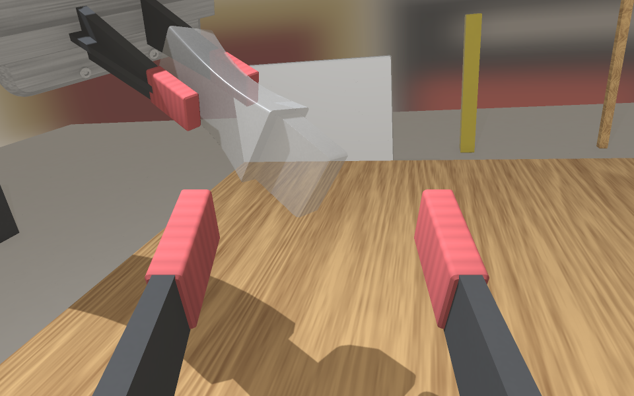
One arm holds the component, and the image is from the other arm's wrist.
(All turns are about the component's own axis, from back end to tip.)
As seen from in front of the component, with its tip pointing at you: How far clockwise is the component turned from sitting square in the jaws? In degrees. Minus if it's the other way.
18
